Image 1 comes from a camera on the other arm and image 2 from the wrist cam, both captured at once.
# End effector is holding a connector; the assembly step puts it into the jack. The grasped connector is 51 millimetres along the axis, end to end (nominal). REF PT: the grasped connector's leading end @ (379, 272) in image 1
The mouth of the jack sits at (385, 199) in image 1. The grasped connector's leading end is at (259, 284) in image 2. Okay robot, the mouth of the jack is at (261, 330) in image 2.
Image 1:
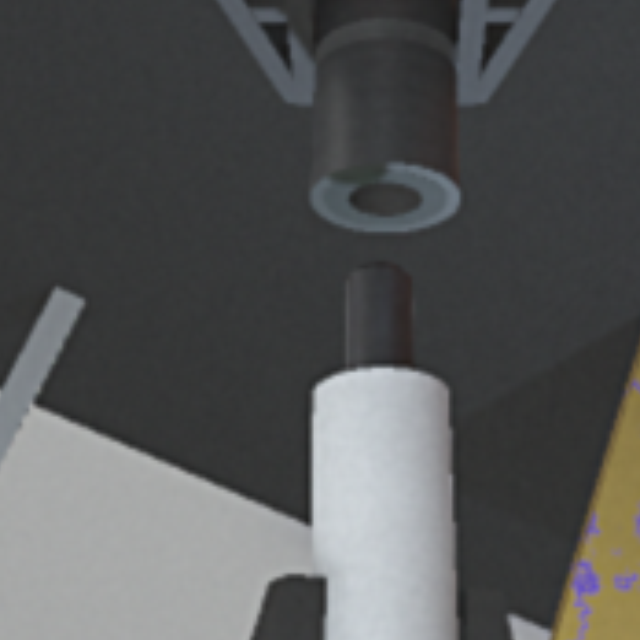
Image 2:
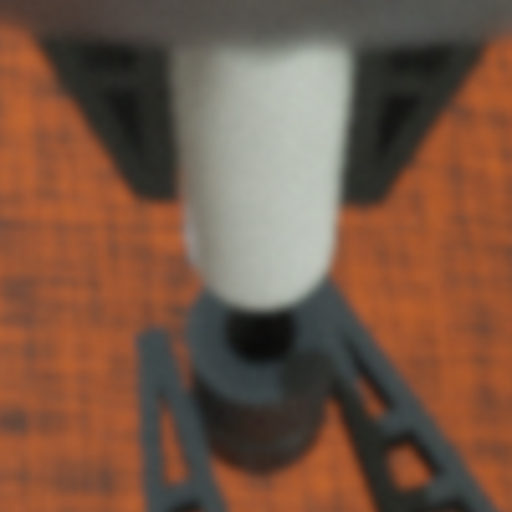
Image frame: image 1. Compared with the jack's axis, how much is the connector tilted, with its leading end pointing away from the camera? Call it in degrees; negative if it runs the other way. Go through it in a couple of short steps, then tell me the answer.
Leading end at (379, 272)
20 mm back along its center line: (382, 504)
If it were straight, that would be at (377, 507)
The difference has a component of 3.0 px closer to the camera
At about 3.59 px/mm, that's 3.0 / 3.59 = 0.8 mm
Its back end leans asin(0.8 / 20) = 2° that way, so its leading end points farther from the camera
Answer: 2
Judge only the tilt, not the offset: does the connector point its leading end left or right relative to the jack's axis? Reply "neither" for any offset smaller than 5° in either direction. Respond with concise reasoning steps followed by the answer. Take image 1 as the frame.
Leading end at (379, 272)
20 mm back along its center line: (382, 504)
If it were straight, that would be at (377, 507)
The difference has a component of 5.0 px right
At about 12.96 px/mm, that's 5.0 / 12.96 = 0.4 mm
Its back end leans asin(0.4 / 20) = 1° that way, so its leading end points left
Answer: neither
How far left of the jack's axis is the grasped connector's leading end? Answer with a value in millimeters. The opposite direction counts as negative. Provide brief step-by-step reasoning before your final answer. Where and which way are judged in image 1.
Leading end at (379, 272), jack at (385, 199)
Gap along the axis ≈ 5.9 mm
Pushed straight in, it lands at (379, 209)
Its miss has a component of 5.7 px left
Scale that way ≈ 11.8 px/mm
Offset = 5.7 / 11.8 = 0.5 mm
Answer: 0.5
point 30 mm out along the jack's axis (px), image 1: (383, 554)
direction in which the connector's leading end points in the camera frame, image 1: [-0.02, -0.87, 0.49]
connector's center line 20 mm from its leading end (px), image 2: (260, 197)
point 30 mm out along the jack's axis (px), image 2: (263, 187)
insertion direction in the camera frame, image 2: [-0.01, 0.34, 0.94]
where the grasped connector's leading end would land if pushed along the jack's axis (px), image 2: (259, 309)
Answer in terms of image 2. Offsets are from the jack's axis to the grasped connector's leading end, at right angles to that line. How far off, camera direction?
1.9 mm too far from the camera.
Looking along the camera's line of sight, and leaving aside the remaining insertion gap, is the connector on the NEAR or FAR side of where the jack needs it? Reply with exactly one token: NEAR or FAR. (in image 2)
FAR
